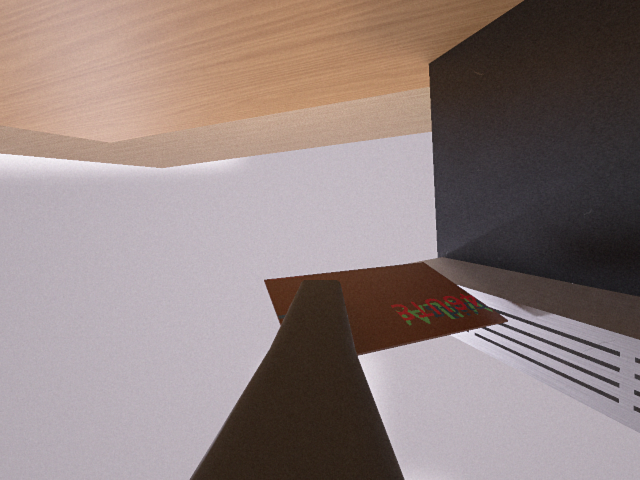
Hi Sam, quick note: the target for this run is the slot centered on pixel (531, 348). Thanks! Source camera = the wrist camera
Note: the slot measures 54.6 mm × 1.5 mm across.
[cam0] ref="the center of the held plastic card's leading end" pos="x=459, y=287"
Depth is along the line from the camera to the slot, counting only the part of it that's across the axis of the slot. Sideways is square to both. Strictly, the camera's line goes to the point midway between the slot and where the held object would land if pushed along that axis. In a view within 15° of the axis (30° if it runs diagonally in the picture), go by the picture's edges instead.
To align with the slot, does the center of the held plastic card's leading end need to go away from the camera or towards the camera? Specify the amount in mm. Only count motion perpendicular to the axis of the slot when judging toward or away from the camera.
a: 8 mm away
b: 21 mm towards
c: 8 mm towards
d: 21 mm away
b

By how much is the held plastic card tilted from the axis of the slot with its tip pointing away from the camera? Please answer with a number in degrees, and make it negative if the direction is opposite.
2

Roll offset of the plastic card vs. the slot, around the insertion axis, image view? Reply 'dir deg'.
cw 16

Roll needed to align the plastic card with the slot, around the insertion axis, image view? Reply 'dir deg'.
ccw 16

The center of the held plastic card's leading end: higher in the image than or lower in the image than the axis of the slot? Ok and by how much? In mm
31 mm higher
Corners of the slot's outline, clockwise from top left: x=475, y=322, x=616, y=381, x=615, y=386, x=475, y=325
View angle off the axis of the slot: 43 degrees
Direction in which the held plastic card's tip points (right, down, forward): [0.93, -0.06, 0.37]
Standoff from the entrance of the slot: 2 mm
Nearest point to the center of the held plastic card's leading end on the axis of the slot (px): x=526, y=349
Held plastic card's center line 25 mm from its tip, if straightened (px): x=415, y=297
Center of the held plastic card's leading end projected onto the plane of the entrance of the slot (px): x=463, y=286
